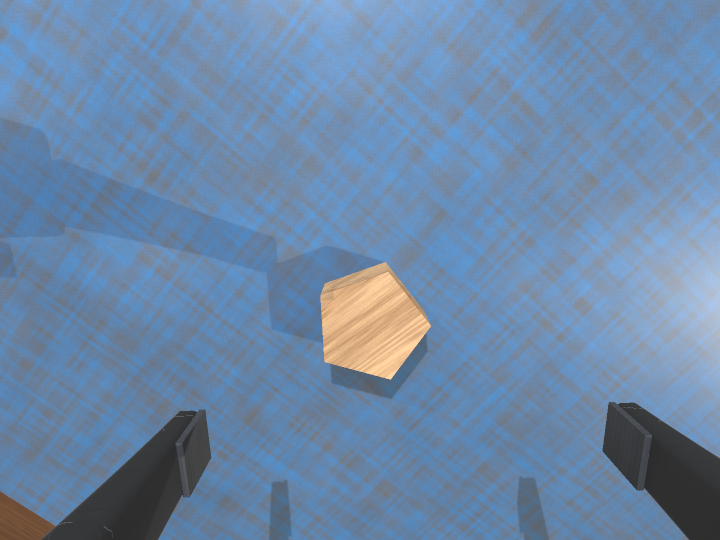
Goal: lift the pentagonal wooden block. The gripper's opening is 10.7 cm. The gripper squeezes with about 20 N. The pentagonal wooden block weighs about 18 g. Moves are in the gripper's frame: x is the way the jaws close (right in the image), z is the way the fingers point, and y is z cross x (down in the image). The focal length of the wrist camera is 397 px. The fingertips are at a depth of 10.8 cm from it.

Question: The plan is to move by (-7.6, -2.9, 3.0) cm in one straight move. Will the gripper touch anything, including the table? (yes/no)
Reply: no
